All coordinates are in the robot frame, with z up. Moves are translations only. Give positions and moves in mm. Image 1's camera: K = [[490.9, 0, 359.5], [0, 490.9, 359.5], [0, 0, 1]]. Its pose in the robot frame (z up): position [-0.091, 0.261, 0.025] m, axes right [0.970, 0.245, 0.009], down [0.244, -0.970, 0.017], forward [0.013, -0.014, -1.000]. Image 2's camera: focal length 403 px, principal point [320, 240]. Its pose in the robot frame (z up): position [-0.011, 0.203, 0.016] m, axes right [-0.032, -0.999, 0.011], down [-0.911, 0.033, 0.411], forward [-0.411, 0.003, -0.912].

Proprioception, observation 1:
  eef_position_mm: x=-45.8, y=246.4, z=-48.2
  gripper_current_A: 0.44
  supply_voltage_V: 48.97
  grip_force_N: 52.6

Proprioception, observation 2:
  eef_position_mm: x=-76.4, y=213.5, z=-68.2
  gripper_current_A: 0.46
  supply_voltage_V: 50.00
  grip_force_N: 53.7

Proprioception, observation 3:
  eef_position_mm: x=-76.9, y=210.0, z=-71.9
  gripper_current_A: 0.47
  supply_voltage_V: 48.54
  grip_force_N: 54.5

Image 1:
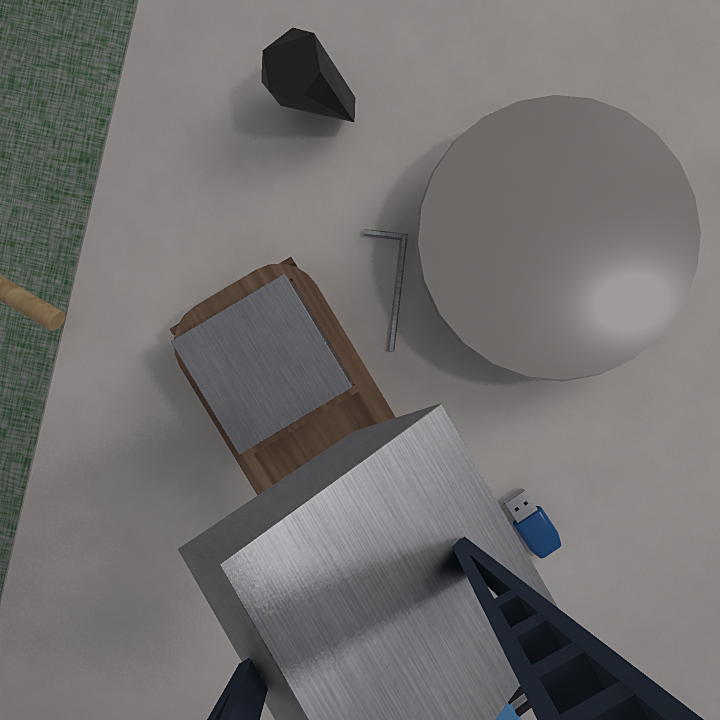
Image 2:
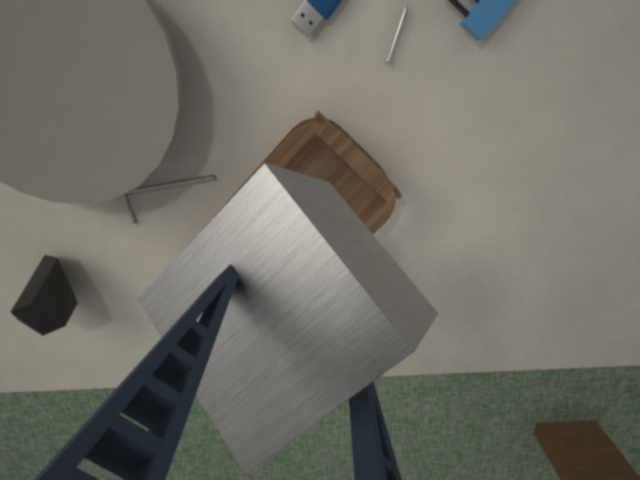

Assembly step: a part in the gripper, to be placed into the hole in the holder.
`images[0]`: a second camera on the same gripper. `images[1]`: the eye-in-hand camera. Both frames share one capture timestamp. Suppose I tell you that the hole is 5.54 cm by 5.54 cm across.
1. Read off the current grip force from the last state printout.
54.5 N
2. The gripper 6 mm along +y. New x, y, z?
x=-76.9, y=216.0, z=-71.9
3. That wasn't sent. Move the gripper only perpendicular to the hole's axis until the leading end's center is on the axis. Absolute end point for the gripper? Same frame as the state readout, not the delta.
x=-78.0, y=211.1, z=-71.9
